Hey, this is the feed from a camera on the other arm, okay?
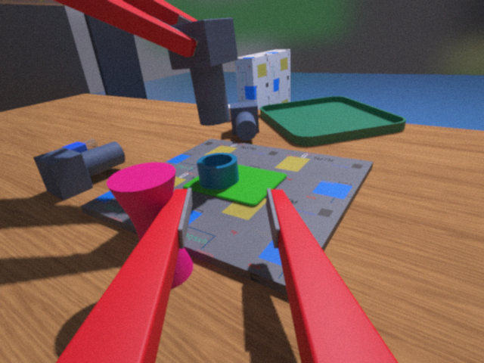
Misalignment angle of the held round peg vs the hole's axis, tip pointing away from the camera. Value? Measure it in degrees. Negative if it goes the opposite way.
-1
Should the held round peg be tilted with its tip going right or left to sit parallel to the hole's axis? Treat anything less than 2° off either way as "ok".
left
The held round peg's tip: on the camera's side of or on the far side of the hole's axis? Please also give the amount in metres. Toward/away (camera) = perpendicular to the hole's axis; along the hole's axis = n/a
far side, 0.0022 m
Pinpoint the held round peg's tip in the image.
(215, 121)
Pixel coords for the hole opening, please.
(216, 160)
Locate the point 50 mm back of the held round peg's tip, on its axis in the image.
(203, 49)
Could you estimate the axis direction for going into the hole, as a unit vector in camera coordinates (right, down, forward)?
[0.08, 0.89, 0.45]
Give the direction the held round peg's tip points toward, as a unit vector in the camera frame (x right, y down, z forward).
[0.13, 0.89, 0.43]
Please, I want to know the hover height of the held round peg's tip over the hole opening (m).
0.0305 m
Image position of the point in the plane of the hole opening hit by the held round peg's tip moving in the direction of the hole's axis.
(219, 158)
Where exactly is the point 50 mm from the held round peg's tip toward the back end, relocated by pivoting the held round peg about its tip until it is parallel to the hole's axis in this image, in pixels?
(206, 49)
